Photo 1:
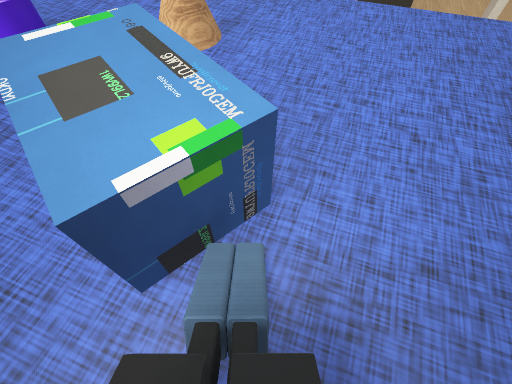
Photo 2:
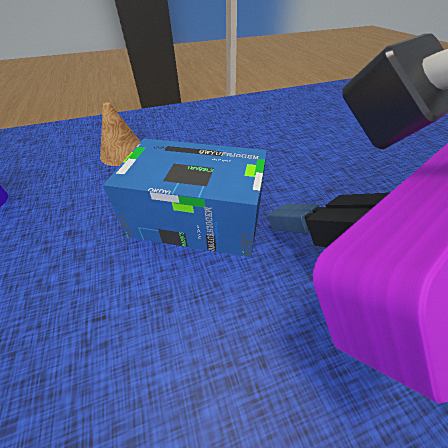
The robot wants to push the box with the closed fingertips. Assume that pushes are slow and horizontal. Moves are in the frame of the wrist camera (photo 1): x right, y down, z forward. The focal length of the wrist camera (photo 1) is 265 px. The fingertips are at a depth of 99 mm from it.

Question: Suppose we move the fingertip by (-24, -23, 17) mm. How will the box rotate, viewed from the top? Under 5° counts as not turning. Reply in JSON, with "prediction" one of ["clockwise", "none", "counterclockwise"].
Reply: {"prediction": "none"}

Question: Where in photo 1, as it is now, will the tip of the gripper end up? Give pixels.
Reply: (183, 195)

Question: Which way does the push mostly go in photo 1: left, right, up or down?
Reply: up

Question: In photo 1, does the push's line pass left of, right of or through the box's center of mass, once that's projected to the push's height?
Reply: Through it
